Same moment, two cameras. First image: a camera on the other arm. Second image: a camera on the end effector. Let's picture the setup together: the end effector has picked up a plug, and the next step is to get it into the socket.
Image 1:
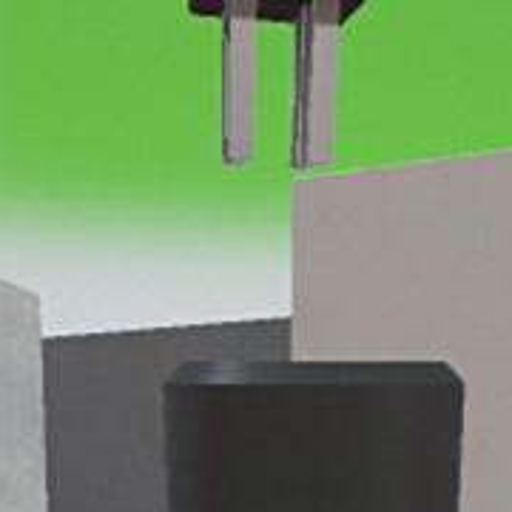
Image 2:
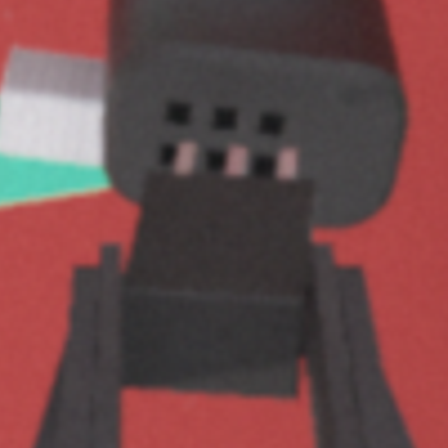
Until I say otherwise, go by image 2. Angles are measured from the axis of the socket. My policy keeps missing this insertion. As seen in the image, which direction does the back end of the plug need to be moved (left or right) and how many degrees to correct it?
Right, 7 degrees

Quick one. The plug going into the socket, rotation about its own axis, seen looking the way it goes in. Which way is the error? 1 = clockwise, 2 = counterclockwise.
2

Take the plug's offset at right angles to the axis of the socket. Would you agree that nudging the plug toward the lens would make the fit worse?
Yes

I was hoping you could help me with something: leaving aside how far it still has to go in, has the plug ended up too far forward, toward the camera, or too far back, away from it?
forward

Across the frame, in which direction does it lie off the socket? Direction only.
right

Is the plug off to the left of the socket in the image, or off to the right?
It's off to the right.
